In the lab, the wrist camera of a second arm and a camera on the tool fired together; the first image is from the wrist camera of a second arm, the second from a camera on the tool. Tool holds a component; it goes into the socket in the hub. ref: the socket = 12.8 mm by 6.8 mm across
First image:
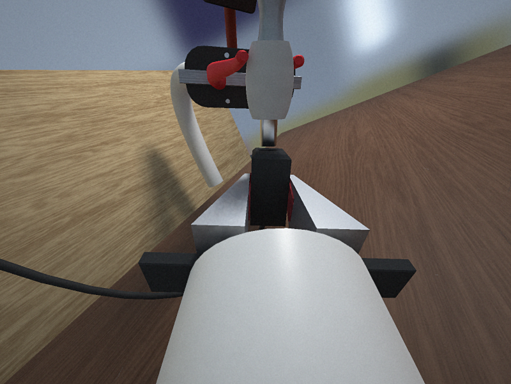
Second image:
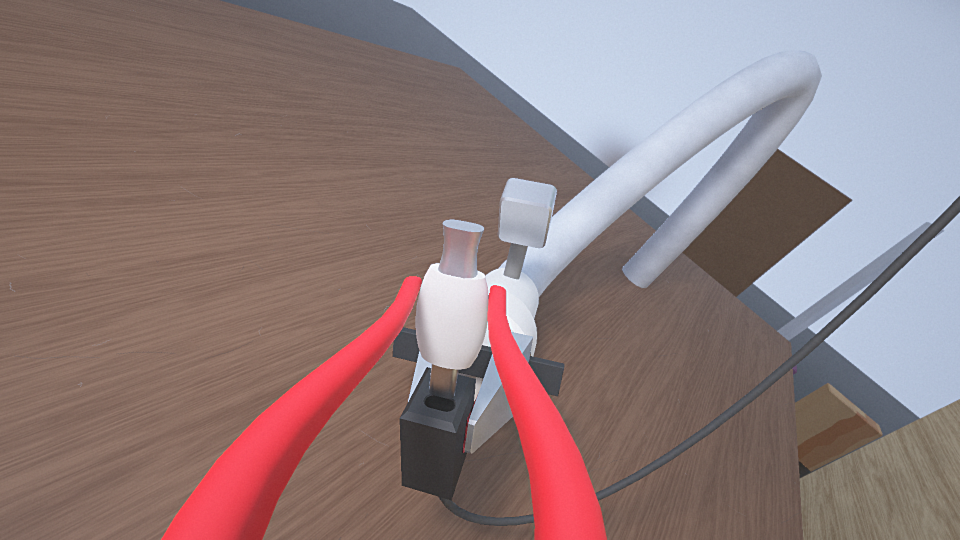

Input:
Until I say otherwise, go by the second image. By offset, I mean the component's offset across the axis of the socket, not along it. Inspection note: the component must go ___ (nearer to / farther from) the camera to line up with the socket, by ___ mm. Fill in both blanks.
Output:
Nearer to, 2.3 mm
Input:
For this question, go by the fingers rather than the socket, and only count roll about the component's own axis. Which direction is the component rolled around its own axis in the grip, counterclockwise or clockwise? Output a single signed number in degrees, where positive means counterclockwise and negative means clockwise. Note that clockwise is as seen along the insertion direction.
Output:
-8
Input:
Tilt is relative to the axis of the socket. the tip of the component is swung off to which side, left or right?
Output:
left
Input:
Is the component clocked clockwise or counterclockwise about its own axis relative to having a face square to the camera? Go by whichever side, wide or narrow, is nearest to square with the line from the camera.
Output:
clockwise
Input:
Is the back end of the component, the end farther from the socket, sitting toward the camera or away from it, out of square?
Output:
Away from it
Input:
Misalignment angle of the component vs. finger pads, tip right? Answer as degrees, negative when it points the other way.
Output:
-3
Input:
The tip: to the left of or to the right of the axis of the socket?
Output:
right
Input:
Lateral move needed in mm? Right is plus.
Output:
-0.6 mm
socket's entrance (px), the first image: (267, 149)
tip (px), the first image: (268, 145)
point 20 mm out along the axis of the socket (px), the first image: (269, 118)
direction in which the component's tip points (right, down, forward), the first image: [0.00, 0.89, 0.46]
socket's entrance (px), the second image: (439, 402)
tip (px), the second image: (441, 393)
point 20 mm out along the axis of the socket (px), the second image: (441, 366)
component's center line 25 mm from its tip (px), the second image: (448, 343)
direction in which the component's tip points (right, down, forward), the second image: [-0.14, 0.91, 0.40]
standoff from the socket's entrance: 3.1 mm
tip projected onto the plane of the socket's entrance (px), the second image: (441, 398)
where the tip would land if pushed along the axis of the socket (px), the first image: (267, 150)
